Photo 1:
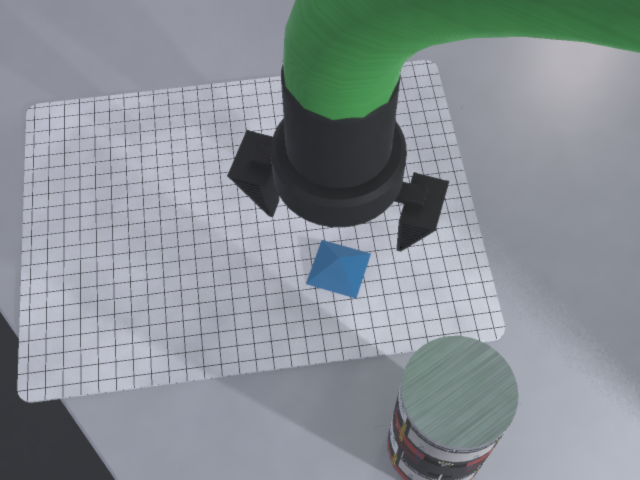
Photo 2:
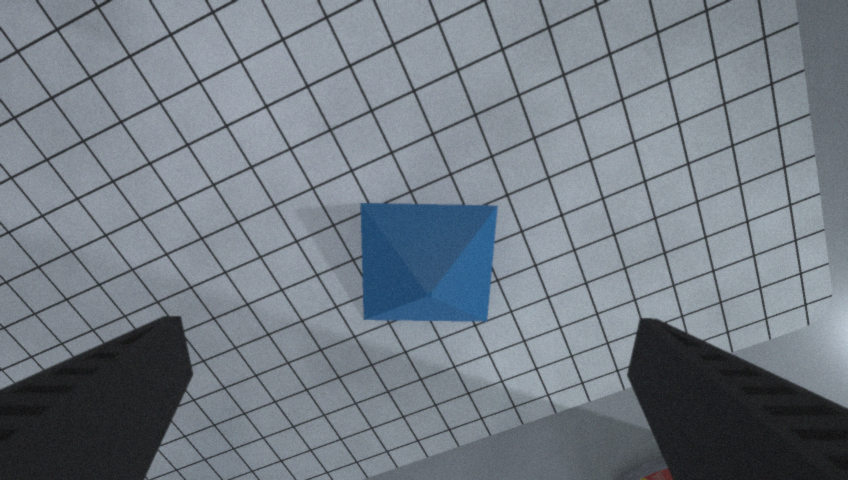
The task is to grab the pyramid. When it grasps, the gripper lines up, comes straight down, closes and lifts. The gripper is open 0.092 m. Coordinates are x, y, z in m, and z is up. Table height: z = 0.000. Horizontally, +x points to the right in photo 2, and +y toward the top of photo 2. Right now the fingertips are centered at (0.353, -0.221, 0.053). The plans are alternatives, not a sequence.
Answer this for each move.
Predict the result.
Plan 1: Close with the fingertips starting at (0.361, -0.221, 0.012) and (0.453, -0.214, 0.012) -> A finger hits the pyramid on the way in.
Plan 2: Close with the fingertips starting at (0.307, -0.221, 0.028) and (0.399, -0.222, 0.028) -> The fingers miss it, and close on air.
